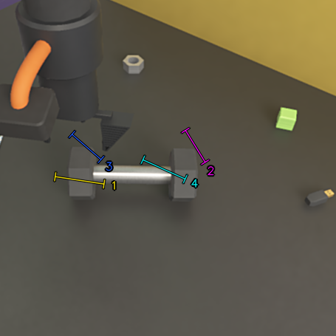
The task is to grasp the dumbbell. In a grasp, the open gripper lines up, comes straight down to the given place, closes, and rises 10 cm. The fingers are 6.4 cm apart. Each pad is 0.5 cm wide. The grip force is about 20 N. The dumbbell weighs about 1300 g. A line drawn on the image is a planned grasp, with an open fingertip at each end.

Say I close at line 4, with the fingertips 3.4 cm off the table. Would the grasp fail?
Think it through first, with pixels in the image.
Open fingertips: (142, 159) and (185, 179)
Way in: a finger hits the dumbbell at (189, 163).
Answer: Yes.
